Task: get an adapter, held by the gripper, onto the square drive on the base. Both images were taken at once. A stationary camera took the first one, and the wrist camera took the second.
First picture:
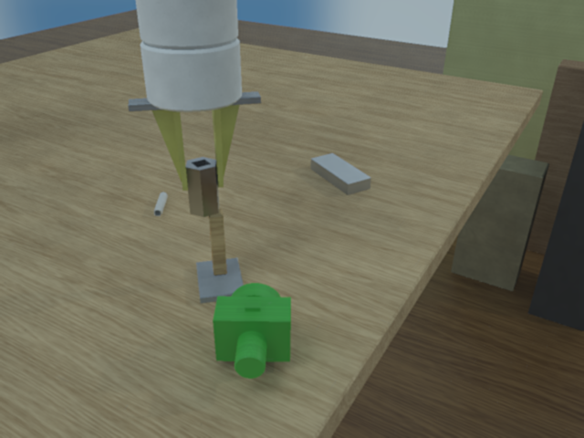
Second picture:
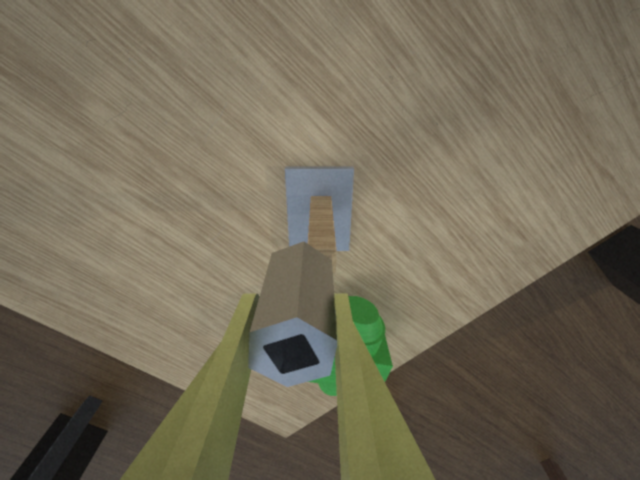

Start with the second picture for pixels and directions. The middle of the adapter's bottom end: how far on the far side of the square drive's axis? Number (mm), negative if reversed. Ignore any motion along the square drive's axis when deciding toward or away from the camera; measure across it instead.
1.5
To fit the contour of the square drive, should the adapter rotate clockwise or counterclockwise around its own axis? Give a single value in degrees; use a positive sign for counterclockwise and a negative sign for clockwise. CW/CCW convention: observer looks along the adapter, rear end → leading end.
-22
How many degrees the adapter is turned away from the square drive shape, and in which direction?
22° counterclockwise
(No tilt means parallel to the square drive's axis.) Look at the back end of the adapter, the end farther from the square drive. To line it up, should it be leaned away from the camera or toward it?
Away
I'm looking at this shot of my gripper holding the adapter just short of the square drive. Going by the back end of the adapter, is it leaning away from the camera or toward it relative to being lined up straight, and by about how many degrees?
Toward the camera, 2°
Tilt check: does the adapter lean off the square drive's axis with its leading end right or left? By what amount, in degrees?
0 degrees
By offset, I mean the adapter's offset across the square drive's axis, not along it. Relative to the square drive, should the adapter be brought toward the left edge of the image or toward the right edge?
It should be brought toward the right edge.
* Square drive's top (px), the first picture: (215, 211)
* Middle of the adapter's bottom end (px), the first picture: (205, 210)
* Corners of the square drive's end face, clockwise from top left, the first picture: (209, 209), (220, 208), (221, 214), (210, 215)
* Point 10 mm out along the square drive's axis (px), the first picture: (214, 202)
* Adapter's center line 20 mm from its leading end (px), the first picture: (203, 189)
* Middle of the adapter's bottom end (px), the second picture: (300, 270)
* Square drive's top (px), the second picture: (321, 264)
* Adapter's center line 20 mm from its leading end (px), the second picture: (297, 300)
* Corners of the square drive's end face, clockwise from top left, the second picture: (309, 253), (334, 253), (333, 274), (309, 274)
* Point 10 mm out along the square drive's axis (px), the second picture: (322, 278)
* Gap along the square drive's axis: 3.4 mm
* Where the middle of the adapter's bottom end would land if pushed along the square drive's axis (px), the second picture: (300, 266)
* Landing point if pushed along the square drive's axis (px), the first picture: (205, 213)
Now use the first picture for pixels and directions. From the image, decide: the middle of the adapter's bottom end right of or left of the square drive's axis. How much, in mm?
9.2 mm left
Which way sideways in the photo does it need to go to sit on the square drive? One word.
right
